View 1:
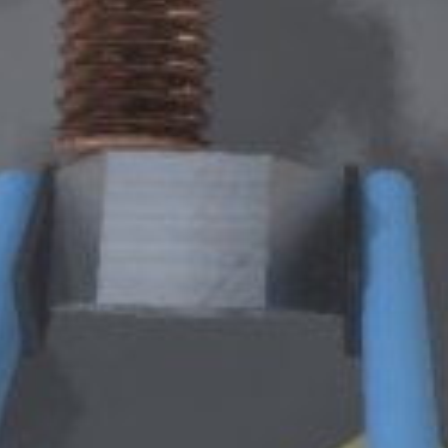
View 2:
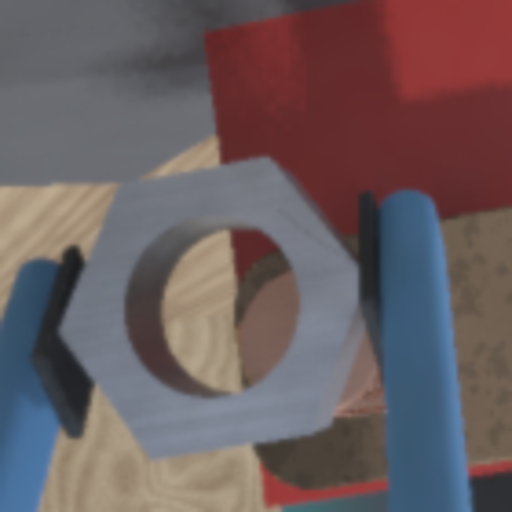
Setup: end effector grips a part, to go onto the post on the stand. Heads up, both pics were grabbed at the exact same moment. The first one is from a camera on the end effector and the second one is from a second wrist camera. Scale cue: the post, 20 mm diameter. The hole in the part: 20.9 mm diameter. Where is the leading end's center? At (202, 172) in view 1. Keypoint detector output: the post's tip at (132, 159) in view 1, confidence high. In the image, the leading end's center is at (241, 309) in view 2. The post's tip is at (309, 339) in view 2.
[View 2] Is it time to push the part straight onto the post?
No. Shift the part 8.8 mm to the right and 3.8 mm toward the bottom of the picture. Then slide it straight on.
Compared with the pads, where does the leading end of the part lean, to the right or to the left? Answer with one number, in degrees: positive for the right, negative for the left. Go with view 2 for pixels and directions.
-2
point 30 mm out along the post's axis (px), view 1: (123, 418)
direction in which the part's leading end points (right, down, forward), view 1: [0.03, -0.96, 0.28]
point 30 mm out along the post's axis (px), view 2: (256, 327)
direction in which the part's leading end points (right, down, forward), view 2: [0.13, 0.22, 0.97]
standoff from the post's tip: 1.0 mm
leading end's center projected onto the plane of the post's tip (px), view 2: (243, 309)
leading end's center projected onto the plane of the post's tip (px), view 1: (202, 164)
